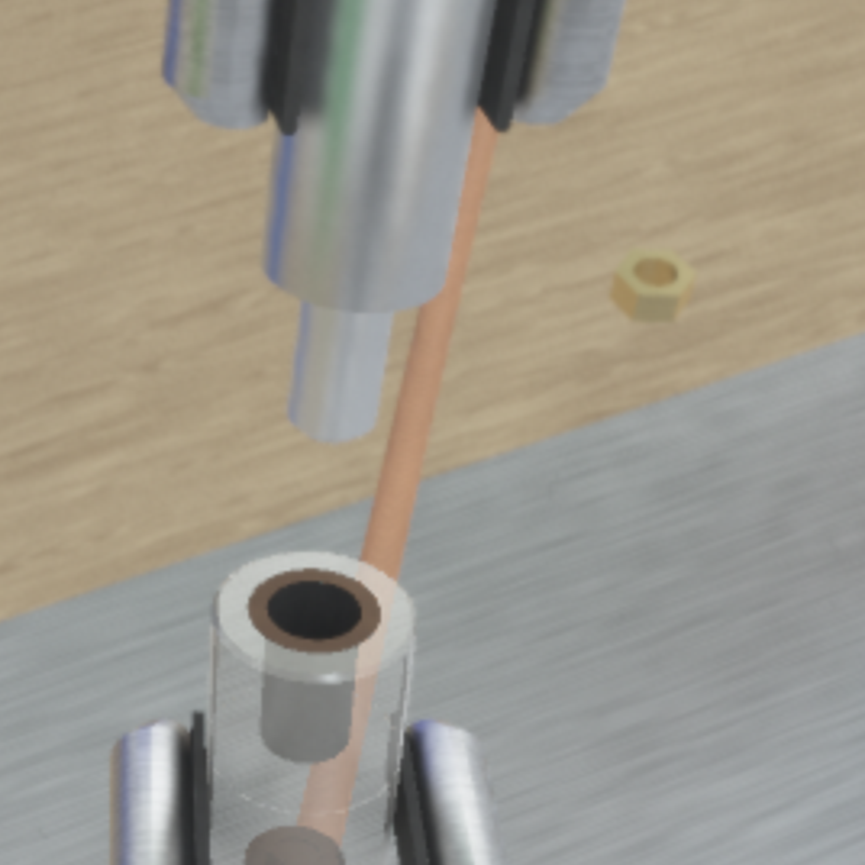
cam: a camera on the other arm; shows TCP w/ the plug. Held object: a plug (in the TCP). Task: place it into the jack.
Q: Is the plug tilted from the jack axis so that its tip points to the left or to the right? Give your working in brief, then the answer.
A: Tip at (329, 425)
20 mm back along its center line: (373, 119)
If it were straight, that would be at (353, 120)
The difference has a component of 20.5 px to the right
At about 18.4 px/mm, that's 20.5 / 18.4 = 1.1 mm
Its back end leans asin(1.1 / 20) = 3° that way, so its tip points to the left
Final answer: Left
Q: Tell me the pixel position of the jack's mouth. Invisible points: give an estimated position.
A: (314, 610)
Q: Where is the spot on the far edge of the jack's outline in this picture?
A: (316, 581)
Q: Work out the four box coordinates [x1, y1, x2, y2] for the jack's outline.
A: [267, 580, 361, 640]
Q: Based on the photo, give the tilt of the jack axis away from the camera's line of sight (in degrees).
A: 51°
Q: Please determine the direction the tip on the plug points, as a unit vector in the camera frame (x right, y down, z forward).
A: [-0.06, 0.79, 0.61]
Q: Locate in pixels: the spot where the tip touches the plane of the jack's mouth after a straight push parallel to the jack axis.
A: (314, 611)
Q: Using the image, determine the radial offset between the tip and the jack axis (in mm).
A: 0.2 mm
